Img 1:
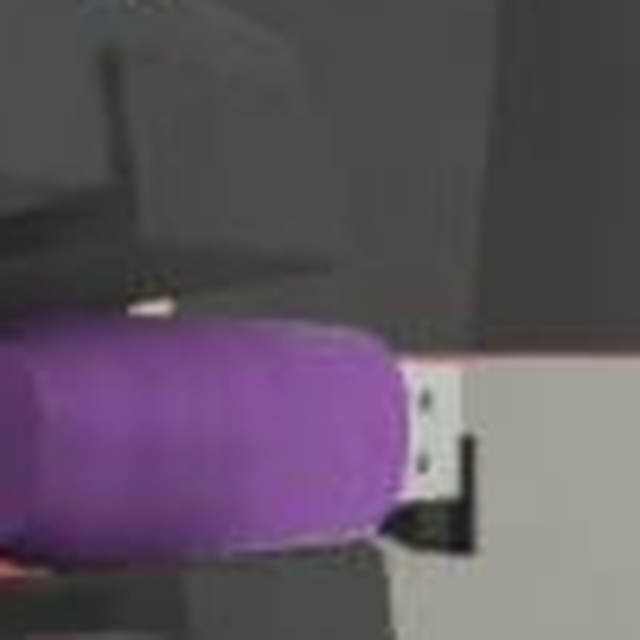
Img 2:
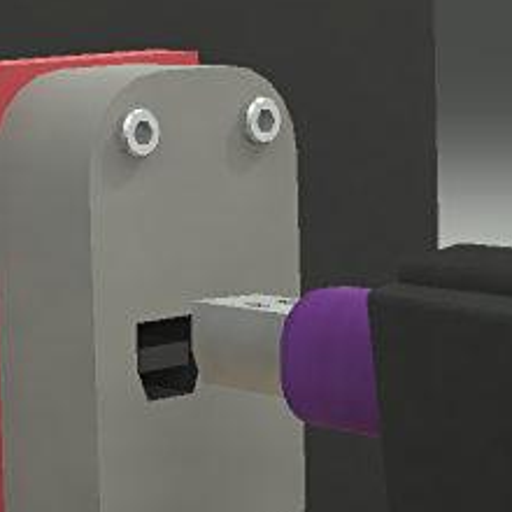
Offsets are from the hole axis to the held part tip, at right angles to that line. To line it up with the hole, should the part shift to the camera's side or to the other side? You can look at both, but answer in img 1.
the other side

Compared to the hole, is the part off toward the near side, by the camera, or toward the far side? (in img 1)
Toward the near side, 4.1 mm.

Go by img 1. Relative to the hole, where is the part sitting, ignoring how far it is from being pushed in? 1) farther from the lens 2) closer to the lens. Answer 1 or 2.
2

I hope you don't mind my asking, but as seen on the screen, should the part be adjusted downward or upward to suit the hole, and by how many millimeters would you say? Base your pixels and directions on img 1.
Downward, 4.5 mm
